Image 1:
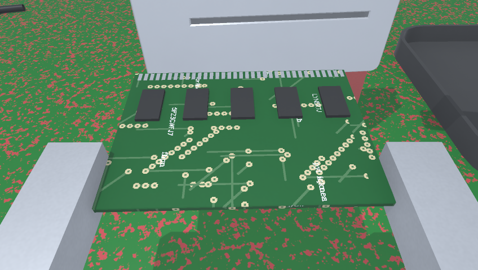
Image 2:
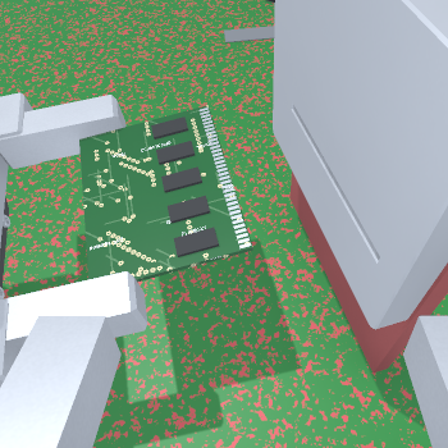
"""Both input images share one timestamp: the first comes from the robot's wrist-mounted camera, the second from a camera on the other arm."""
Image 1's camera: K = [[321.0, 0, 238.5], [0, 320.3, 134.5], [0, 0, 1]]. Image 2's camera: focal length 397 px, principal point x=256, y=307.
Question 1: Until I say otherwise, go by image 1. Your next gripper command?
Swing the gripped PCB's rear end 4 deg right and 4 deg closer to the camera, pivoting on its leading end. Move the gripped PCB 19.6 mm right and 0.9 mm closer to the camera. Then guide it straight in.
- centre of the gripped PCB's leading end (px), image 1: x=239, y=73
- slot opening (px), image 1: x=280, y=18
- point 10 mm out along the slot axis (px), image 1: x=285, y=29
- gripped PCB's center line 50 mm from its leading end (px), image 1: x=244, y=200
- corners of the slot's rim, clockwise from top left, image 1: x=192, y=19, x=367, y=12, x=366, y=17, x=192, y=24
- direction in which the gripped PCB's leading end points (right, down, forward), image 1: [-0.02, -0.74, 0.67]
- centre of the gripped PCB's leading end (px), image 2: x=228, y=169
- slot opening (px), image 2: x=329, y=172
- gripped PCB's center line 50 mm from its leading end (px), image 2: x=90, y=206
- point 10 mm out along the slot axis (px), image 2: x=300, y=179
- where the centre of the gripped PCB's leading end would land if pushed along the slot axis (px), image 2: x=307, y=150
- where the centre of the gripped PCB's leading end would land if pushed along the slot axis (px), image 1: x=234, y=34

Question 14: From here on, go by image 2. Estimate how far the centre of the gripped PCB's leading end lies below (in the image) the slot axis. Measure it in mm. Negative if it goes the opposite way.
-8.7

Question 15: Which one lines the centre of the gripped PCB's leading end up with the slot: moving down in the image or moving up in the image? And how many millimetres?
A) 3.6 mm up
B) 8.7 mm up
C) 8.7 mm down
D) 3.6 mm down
C

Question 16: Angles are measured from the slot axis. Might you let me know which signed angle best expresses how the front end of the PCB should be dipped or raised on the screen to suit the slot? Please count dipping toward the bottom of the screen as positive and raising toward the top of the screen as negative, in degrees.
+2°

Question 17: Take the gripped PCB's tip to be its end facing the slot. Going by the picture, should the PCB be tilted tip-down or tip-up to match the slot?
tip-down
